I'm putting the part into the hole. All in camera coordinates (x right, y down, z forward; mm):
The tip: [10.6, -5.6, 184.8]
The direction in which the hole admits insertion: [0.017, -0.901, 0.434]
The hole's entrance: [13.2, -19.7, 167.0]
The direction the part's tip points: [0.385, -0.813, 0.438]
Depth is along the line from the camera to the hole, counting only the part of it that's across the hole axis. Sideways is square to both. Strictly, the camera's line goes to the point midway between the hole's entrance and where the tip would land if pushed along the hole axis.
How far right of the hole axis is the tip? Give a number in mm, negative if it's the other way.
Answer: -4.0
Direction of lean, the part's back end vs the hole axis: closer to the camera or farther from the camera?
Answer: closer
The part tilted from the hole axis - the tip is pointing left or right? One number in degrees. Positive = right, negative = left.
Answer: 21
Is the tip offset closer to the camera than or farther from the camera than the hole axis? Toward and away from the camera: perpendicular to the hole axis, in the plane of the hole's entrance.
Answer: farther
